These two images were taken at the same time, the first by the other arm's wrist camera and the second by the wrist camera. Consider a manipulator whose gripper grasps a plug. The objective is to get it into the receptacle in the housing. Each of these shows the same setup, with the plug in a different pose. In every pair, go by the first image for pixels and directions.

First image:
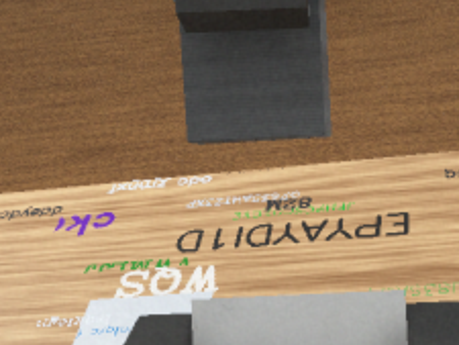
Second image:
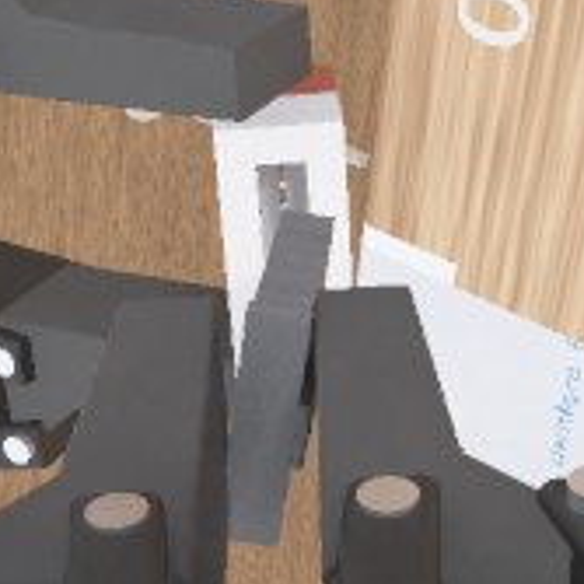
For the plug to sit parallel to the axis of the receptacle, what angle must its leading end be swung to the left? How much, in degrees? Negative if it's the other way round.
1
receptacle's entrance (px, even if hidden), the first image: (300, 298)
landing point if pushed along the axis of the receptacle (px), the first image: (266, 299)
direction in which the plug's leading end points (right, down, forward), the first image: [0.04, 0.99, 0.13]
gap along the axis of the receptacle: 27.4 mm

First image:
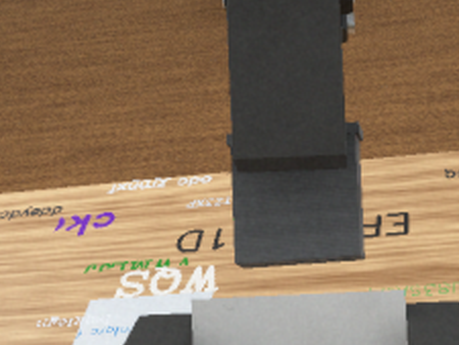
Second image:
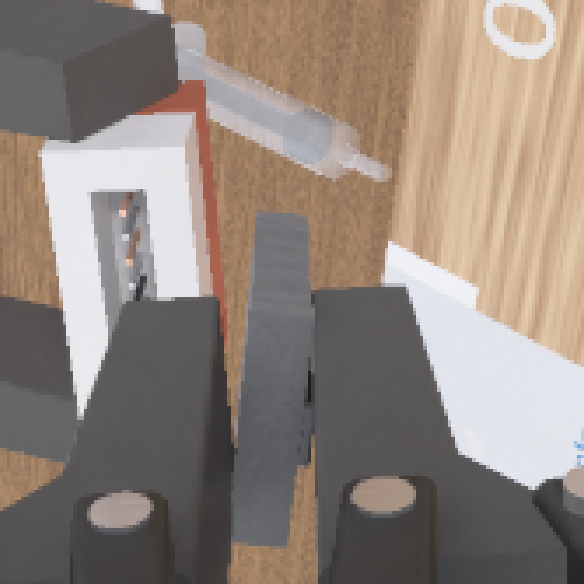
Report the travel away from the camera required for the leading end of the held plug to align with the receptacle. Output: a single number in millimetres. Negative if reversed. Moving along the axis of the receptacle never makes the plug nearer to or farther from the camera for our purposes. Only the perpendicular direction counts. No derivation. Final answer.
-16.8
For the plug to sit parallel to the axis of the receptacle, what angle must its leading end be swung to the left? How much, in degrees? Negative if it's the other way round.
0
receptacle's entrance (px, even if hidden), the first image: (300, 298)
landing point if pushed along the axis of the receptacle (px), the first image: (302, 304)
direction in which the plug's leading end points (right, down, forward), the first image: [0.05, 0.99, -0.09]
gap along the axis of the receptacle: 8.0 mm

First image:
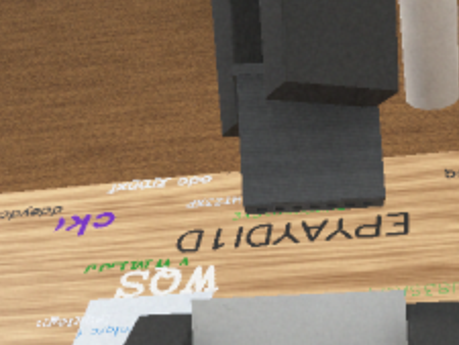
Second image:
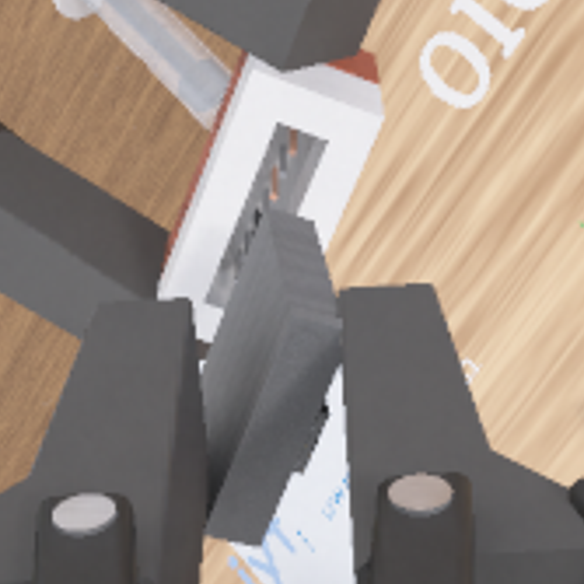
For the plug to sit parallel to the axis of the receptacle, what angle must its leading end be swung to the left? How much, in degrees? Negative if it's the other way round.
1
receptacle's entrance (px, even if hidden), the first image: (300, 298)
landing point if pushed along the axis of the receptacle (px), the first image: (318, 297)
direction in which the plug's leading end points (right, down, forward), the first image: [0.07, 0.98, -0.17]
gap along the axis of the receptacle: 15.5 mm

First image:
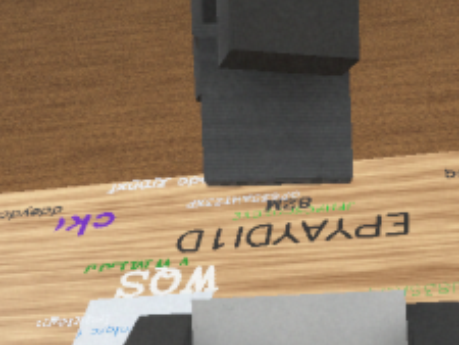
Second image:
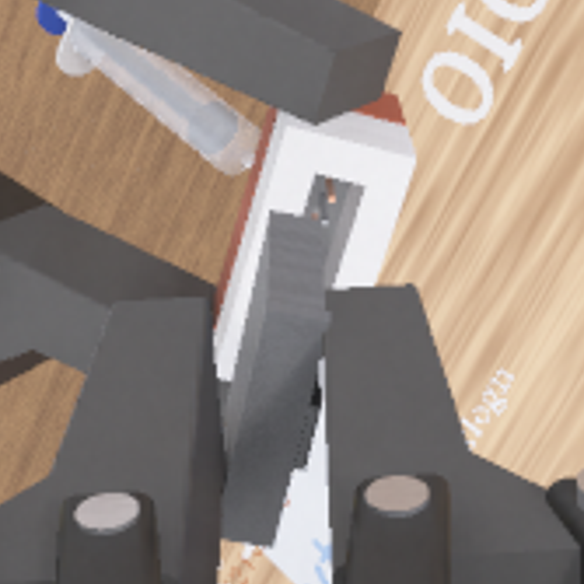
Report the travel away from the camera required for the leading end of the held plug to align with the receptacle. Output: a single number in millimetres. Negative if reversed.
5.9
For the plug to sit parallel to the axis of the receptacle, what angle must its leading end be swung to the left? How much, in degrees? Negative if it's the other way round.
0
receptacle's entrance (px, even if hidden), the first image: (300, 298)
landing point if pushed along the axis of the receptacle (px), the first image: (284, 296)
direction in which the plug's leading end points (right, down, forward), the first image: [0.04, 1.00, -0.01]
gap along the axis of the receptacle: 18.6 mm

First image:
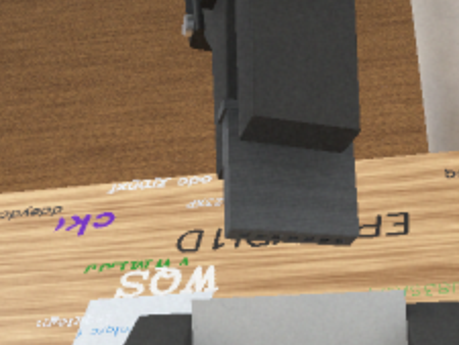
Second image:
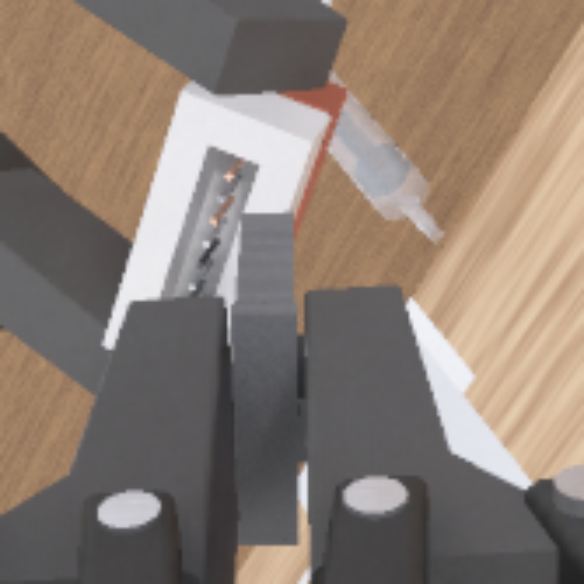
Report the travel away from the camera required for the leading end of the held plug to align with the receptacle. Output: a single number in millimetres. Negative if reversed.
-10.9
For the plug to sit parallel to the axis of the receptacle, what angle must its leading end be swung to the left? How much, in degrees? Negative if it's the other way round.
0
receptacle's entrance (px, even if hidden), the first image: (300, 298)
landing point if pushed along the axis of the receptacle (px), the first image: (295, 302)
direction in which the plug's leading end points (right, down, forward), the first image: [0.06, 0.96, -0.27]
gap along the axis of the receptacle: 11.9 mm

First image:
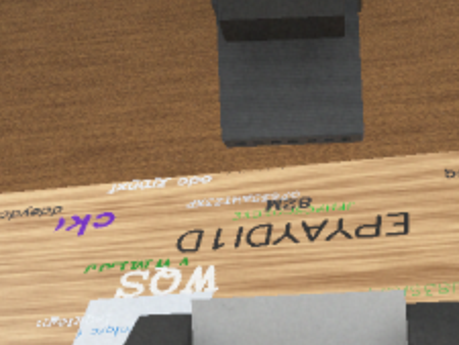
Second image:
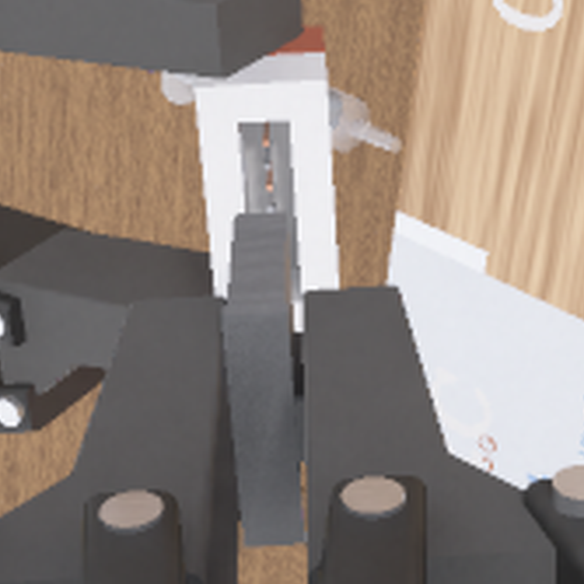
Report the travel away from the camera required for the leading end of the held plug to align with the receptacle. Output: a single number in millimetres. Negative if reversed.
0.0
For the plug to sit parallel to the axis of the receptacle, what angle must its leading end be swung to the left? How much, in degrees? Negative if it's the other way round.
0
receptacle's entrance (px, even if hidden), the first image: (300, 298)
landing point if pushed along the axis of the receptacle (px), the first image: (300, 298)
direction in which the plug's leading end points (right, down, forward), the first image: [0.05, 1.00, -0.05]
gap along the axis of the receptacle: 26.9 mm
